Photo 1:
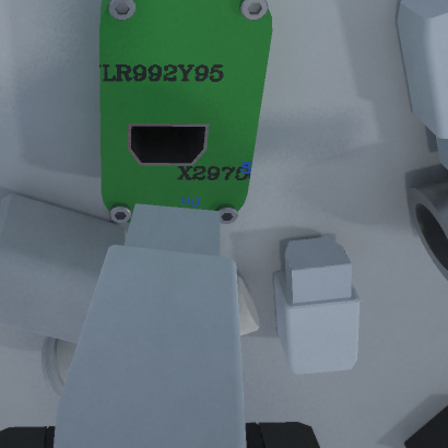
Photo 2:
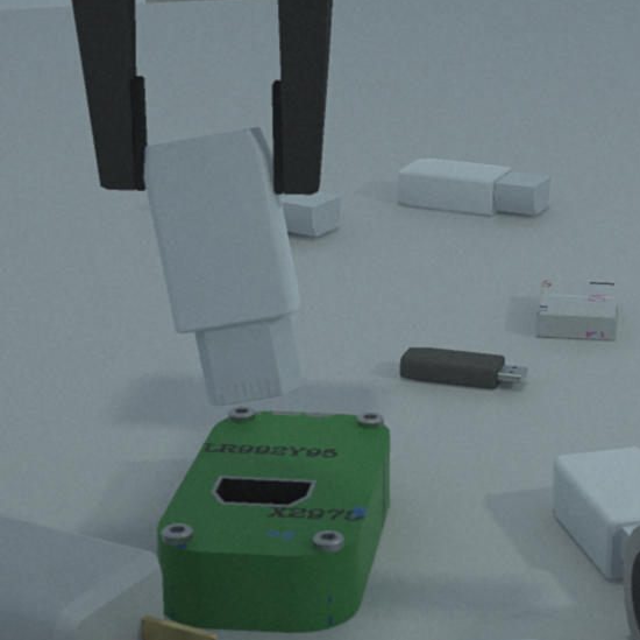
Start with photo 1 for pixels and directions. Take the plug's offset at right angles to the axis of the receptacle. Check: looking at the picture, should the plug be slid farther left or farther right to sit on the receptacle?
Farther right
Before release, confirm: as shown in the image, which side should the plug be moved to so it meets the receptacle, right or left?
Right
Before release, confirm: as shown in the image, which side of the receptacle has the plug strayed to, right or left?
Left
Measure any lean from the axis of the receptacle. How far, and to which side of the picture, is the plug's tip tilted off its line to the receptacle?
10° to the right
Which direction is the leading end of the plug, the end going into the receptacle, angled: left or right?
right
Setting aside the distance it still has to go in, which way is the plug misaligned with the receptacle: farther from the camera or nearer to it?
Farther
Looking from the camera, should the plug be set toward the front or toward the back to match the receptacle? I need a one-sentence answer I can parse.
It should be set toward the front.
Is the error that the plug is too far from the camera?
Yes
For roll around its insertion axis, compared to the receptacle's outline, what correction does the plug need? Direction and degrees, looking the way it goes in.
Clockwise 4°
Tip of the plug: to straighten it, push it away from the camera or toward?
Toward
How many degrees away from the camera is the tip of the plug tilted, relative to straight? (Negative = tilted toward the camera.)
13°
